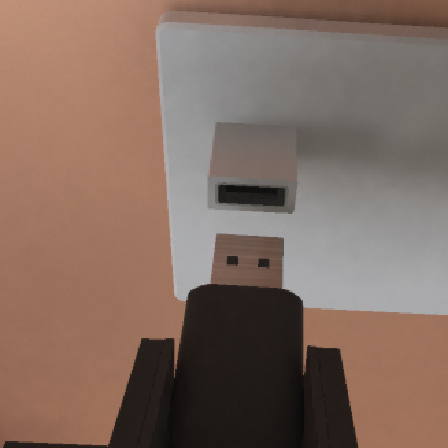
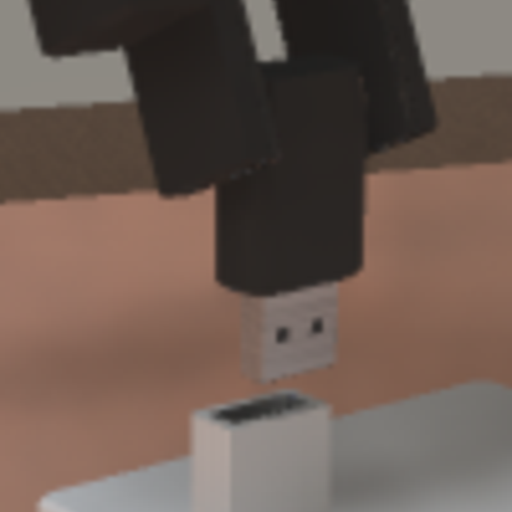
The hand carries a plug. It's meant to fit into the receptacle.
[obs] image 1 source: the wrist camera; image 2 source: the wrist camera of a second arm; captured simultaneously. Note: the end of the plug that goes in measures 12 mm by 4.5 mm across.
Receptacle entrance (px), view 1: [251, 195]
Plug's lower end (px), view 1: [249, 242]
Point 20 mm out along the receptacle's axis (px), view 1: [246, 289]
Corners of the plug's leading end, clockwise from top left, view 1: [216, 232], [283, 236], [281, 251], [216, 247]
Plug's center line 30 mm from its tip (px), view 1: [236, 416]
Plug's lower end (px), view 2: [288, 369]
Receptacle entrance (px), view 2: [260, 408]
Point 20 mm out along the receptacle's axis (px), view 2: [260, 255]
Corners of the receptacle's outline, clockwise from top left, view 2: [210, 413], [287, 394], [310, 403], [233, 423]
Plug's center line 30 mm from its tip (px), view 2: [291, 132]
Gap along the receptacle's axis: 6.5 mm
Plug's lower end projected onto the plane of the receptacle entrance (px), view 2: [288, 419]
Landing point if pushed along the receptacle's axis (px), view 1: [251, 214]

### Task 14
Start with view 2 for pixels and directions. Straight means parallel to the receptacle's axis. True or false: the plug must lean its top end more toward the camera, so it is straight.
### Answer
False

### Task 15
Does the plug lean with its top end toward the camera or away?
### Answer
toward

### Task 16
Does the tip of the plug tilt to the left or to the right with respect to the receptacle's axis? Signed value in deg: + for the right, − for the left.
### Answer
-1

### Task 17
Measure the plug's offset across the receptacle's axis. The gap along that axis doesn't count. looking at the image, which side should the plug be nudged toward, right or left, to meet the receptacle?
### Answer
left

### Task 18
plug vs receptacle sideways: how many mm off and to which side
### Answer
3.4 mm, right

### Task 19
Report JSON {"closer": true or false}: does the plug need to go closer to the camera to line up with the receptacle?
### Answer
{"closer": false}

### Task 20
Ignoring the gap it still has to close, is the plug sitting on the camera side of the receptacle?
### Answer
Yes
